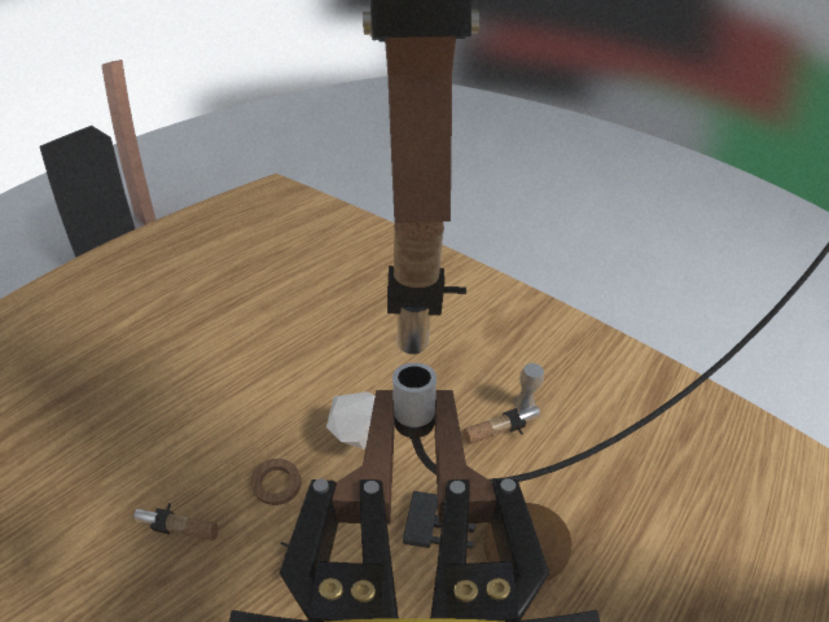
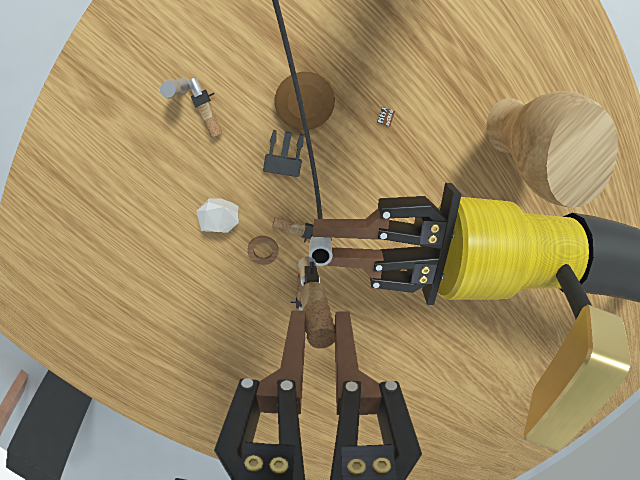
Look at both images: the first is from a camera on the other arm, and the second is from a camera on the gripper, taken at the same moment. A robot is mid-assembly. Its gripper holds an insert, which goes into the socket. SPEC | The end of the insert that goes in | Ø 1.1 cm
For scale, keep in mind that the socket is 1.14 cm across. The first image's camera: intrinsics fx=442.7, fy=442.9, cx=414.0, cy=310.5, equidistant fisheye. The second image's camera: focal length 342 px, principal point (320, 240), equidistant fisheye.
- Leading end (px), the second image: (307, 263)
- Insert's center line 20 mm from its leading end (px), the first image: (414, 299)
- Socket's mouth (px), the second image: (320, 256)
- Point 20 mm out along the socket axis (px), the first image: (414, 329)

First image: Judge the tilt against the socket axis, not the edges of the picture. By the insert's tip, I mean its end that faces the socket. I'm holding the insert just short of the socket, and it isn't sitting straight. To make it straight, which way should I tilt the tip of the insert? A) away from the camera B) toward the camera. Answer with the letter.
B

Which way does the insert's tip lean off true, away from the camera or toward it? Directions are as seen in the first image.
Away
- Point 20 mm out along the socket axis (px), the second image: (320, 274)
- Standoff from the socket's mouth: 8.2 mm
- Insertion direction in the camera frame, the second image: [0.01, -0.49, 0.87]
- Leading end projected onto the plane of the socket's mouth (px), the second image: (307, 256)
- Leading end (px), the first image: (412, 343)

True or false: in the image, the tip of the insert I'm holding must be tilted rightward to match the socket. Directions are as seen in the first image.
True

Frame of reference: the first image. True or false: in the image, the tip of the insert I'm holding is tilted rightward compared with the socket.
False
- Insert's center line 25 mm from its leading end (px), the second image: (311, 286)

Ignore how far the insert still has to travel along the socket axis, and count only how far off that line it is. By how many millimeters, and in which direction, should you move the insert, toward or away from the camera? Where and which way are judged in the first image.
8.3 mm toward the camera
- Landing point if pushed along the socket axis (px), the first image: (412, 361)
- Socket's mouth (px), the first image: (414, 376)

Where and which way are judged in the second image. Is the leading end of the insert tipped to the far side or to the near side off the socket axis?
Far side

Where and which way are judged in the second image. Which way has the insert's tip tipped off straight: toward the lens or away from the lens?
Away from the lens, by 3°.

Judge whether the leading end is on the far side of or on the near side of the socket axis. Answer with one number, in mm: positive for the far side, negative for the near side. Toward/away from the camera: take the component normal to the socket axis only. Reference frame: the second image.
0.9

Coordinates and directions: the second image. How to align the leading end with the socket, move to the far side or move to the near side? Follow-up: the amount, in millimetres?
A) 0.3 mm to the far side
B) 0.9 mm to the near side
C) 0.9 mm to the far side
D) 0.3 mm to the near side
B
